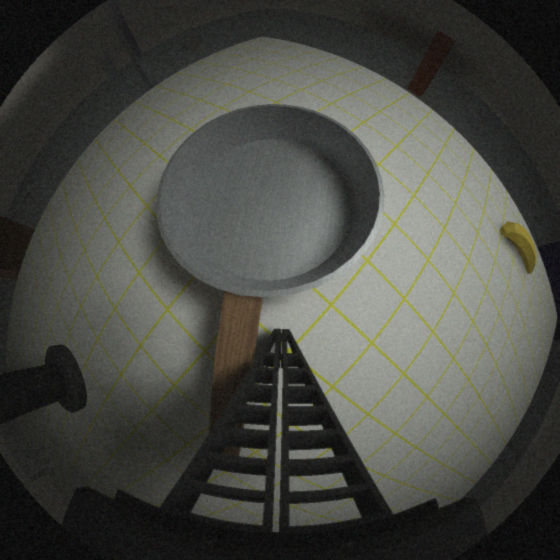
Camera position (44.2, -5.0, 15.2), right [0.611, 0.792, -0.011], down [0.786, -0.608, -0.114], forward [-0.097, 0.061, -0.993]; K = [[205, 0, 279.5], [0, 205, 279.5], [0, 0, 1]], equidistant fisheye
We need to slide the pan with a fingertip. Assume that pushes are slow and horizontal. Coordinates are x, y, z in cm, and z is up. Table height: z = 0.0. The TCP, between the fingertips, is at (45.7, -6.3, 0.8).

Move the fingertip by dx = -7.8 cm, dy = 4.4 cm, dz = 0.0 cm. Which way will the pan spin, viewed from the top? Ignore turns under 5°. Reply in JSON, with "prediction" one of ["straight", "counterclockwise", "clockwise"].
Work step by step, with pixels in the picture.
The push goes from (281, 332) to (264, 212).
In the picture, it goes mostly up.
The center of mass is at (266, 201).
The push's line passes through the center of mass.
Pushing up, through the center of mass, slides it with almost no turn.
Answer: {"prediction": "straight"}
